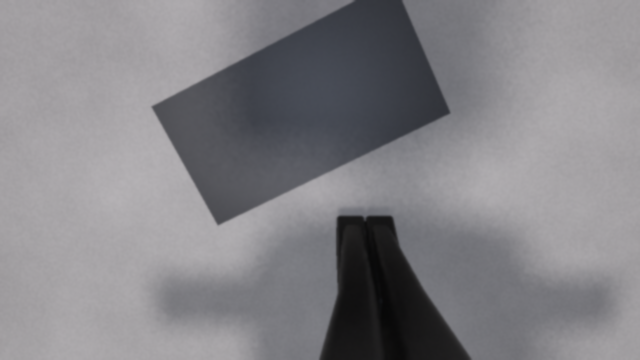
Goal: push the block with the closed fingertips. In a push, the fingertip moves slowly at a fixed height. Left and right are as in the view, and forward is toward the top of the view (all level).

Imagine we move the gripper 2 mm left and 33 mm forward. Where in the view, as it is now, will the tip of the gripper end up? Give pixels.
[358, 92]

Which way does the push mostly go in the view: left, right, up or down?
up

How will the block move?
It slides, and turns counterclockwise by about 35° (seen from above).

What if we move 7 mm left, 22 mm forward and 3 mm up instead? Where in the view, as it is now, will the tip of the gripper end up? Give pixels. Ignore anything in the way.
[335, 141]

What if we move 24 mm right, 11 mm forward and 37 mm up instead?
[539, 237]

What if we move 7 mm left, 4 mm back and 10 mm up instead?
[336, 260]

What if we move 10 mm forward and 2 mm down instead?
[364, 187]
